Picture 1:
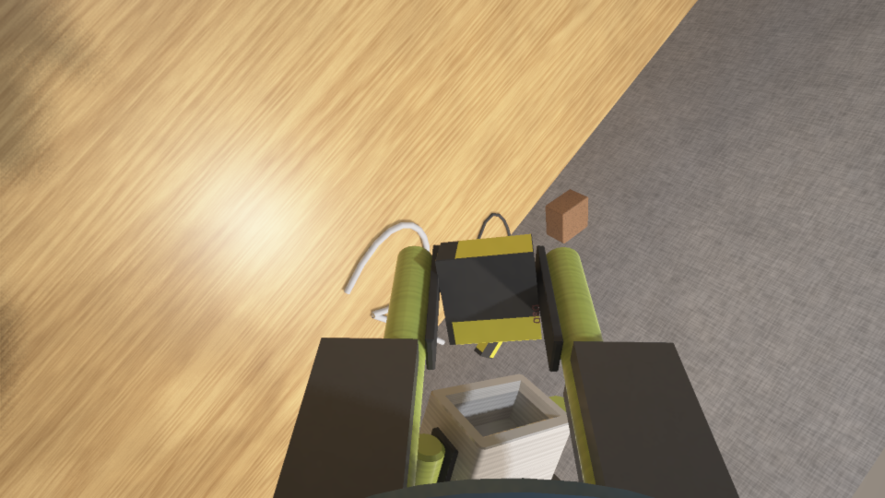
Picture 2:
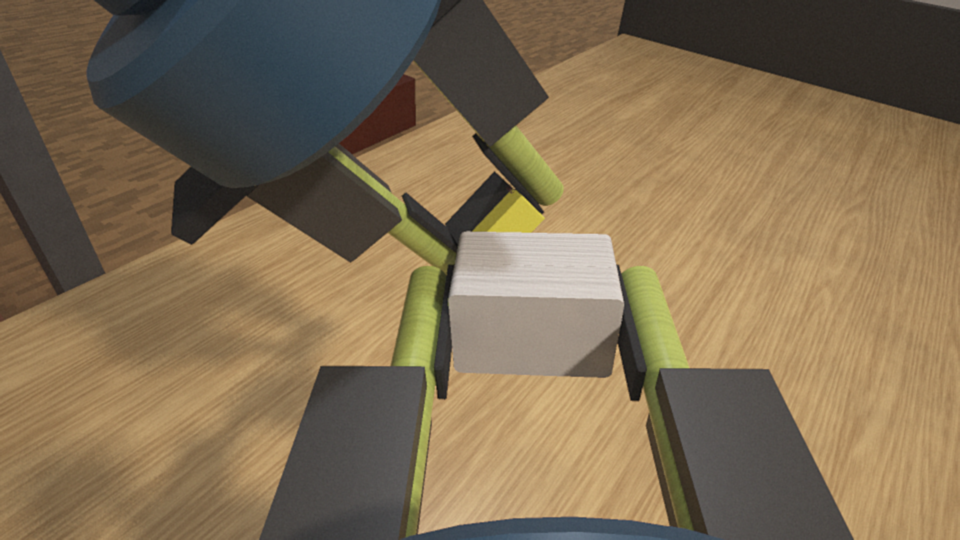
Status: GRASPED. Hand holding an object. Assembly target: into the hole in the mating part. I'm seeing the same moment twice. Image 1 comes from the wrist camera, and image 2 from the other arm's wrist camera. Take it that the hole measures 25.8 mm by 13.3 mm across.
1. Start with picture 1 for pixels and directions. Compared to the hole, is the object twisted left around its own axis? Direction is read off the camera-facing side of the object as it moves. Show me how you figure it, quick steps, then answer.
Across its leading end, its midline runs from [451, 333] to [540, 327]
Matched to the hole, that would run from [460, 349] to [528, 312]
So it's rolled about 41° left
Answer: Yes
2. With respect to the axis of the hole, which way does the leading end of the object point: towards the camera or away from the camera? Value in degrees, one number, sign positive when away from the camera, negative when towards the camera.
12
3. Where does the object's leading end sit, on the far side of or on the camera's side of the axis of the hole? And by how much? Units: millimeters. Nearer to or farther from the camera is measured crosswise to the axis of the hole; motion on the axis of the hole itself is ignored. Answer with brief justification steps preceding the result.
Picture 1: leading end at [495, 330], hole at [504, 405]
Picture 2: leading end at [505, 236], hole at [533, 271]
Let g be the gap along the axis, d the offset away from picture 1's camera, and s the offset to the right in picture 1
s ≈ -8.7 mm
In picture 1 it looks 17.1 mm out along the axis: 0.85 g + 0.53 d + 0.02 s = 17.1
In picture 2 it looks 10.1 mm out along the axis: 0.61 g - 0.52 d + 0.59 s = 10.1
Solving: g = 22.3 mm, d = -3.2 mm
Answer: Camera's side, 3.2 mm
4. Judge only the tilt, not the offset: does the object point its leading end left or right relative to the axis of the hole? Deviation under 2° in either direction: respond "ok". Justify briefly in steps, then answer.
Leading end at [495, 330]
20 mm back along its center line: [486, 262]
If it were straight, that would be at [518, 261]
The difference has a component of 28.6 px left
At about 3.99 px/mm, that's 28.6 / 3.99 = 7.2 mm
Its rear end leans asin(7.2 / 20) = 21° that way, so its leading end points right
Answer: Right
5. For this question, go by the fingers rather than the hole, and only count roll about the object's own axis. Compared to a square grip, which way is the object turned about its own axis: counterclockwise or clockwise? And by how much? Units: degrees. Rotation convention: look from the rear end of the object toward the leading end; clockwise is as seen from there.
Clockwise, 4°
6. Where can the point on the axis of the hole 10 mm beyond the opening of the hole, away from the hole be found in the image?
[514, 375]
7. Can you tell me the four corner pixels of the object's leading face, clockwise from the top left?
[453, 322], [539, 316], [541, 339], [449, 345]
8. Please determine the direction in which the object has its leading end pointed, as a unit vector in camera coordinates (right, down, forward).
[0.15, 0.91, 0.39]
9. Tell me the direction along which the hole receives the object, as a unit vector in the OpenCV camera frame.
[-0.26, 0.92, 0.30]
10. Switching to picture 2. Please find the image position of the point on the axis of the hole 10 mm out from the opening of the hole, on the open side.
[533, 248]
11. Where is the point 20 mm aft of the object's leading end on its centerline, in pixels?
[484, 212]
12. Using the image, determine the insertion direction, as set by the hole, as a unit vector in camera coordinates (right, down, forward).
[-0.07, 0.60, -0.79]
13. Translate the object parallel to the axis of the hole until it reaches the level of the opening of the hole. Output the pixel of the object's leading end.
[502, 285]
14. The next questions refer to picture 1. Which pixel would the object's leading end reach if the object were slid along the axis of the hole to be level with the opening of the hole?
[472, 400]
